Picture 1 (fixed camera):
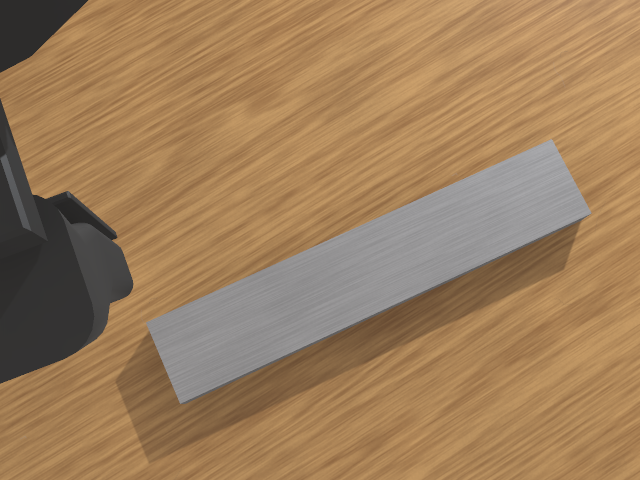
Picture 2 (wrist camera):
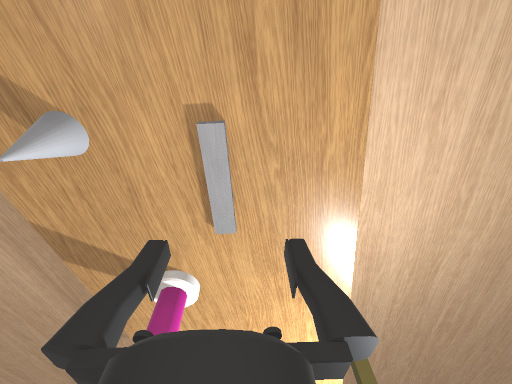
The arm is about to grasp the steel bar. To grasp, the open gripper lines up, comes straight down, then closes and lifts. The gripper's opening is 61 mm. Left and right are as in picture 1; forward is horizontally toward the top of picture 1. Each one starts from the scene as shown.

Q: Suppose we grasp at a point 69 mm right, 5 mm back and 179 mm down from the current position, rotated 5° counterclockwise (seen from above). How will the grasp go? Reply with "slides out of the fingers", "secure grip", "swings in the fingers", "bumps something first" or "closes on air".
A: closes on air

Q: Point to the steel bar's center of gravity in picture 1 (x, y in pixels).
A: (370, 269)

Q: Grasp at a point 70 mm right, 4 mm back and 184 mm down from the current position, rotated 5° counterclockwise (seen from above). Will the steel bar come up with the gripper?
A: Yes

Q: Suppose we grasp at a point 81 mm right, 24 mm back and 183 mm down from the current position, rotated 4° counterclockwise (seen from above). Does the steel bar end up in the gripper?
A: No.

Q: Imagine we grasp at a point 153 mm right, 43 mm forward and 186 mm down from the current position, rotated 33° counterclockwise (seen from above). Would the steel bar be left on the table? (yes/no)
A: yes

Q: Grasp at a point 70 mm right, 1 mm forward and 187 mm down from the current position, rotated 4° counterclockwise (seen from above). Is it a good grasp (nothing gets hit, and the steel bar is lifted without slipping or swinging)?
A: Yes.

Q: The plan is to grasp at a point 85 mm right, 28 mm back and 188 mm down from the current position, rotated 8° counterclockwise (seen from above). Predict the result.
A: A finger hits the steel bar on the way in.

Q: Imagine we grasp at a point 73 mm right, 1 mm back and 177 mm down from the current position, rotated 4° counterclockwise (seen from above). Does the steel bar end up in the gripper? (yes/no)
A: no

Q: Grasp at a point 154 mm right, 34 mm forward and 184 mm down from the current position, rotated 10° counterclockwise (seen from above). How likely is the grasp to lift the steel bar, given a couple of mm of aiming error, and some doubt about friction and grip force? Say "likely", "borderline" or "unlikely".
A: unlikely

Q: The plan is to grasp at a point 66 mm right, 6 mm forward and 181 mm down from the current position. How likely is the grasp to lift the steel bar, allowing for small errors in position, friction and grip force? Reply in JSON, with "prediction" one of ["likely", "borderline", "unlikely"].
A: {"prediction": "borderline"}
